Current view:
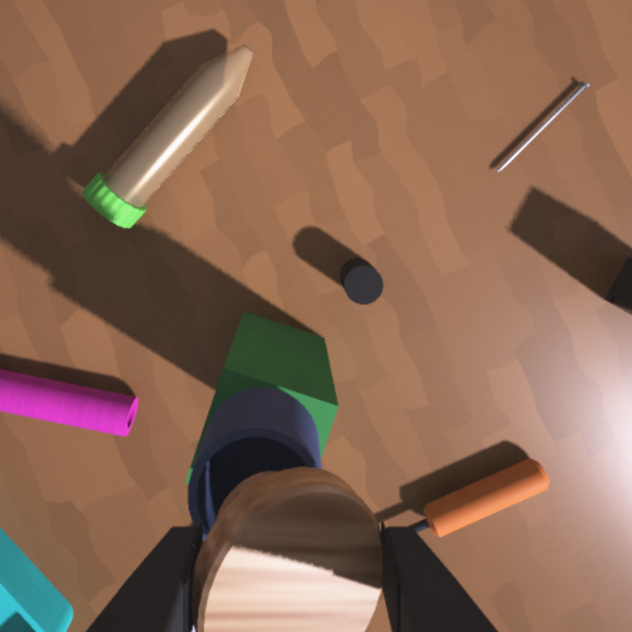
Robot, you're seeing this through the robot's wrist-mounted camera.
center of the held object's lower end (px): (261, 521)
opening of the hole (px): (255, 496)
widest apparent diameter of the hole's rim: 119 px
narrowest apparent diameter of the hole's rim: 118 px
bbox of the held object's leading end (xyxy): [213, 471, 305, 572]
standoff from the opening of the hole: 4.9 mm
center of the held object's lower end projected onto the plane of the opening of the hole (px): (262, 507)
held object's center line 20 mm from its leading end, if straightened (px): (255, 589)
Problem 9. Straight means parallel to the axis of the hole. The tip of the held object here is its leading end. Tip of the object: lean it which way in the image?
Right
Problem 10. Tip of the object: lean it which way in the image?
Right
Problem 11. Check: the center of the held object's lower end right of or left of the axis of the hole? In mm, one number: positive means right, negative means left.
2.1
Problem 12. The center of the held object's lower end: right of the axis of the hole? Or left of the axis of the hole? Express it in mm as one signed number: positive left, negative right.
-2.1
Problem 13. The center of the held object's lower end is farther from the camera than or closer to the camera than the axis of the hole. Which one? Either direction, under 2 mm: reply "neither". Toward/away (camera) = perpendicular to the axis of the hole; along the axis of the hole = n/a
farther
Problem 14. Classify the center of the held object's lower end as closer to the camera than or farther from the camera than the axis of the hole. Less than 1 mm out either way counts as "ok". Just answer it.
farther
